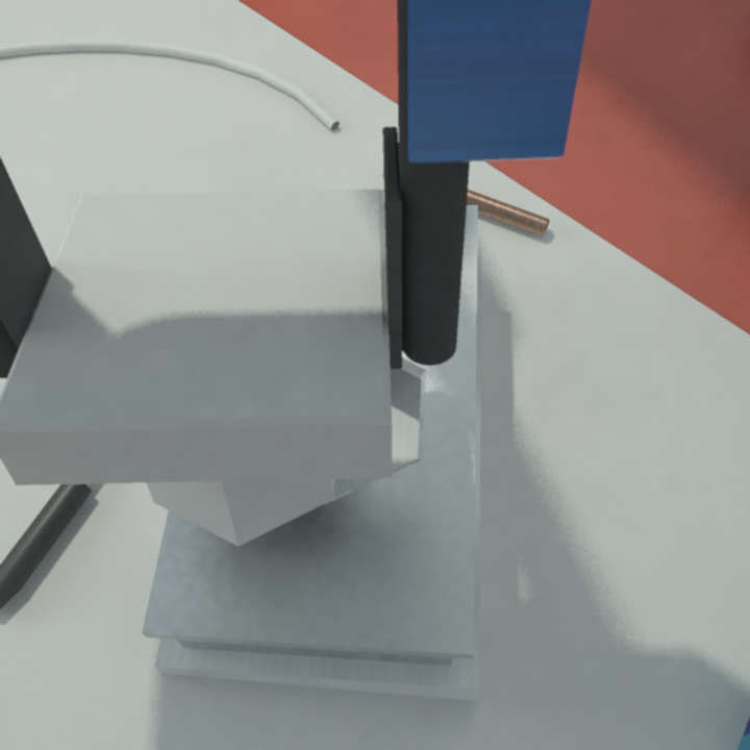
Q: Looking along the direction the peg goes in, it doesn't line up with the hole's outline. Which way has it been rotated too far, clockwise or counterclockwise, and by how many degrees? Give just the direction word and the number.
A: counterclockwise 5
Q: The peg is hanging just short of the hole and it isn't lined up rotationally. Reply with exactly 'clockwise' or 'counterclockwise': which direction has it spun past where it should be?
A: counterclockwise
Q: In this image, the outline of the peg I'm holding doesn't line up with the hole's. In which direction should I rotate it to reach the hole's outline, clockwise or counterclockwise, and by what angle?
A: Clockwise, 5°.
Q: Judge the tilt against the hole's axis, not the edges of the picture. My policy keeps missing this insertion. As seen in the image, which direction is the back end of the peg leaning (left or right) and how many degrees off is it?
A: Right, 5 degrees
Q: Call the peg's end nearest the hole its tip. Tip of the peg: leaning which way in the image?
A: Left
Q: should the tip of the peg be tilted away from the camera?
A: yes
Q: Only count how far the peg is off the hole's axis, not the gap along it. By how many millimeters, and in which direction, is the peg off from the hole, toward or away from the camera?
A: 12.4 mm toward the camera
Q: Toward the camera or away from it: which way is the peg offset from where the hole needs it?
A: Toward
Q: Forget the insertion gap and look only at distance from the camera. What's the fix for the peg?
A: Move it away from the camera.
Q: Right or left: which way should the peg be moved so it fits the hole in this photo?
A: right
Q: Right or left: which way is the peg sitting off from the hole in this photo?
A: left
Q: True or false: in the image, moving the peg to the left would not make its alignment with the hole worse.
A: False
